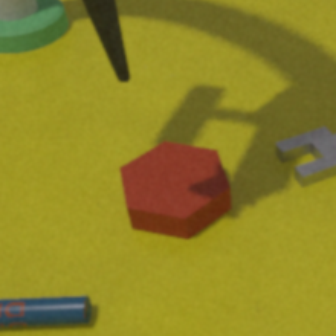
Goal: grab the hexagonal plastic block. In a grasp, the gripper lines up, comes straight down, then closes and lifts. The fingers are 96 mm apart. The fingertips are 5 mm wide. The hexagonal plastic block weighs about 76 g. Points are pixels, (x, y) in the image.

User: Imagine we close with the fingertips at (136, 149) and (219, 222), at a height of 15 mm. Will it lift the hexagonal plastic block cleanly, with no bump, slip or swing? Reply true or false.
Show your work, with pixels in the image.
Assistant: Way in: clear.
The fingers overlap it by 6 mm from their tips.
Width at the pads: 68 mm
Once gripped, the pads press on it about 5° from head-on.
Weight: about 76 g
Center of mass: (175, 188), 1 mm horizontally from the middle of where it's gripped
The pads can hold that.
Answer: true
